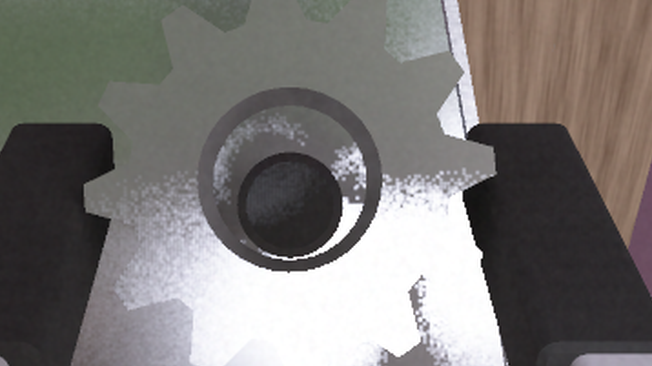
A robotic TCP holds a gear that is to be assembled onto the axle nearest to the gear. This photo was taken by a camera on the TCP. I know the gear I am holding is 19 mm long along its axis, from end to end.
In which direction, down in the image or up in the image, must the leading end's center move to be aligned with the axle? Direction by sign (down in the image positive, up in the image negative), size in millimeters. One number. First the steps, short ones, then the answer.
Leading end at [289, 182], axle at [290, 205]
Gap along the axis ≈ 20.9 mm
Pushed straight on, it lands at [290, 183]
Its miss has a component of 21.4 px up in the image
Scale that way ≈ 8.89 px/mm
Offset = 21.4 / 8.89 = 2.4 mm
Answer: 2.4
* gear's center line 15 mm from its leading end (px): [289, 180]
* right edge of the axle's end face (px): [333, 205]
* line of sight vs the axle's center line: 1°
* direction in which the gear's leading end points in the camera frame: [0.00, 0.06, 1.00]
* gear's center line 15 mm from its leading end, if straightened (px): [289, 180]
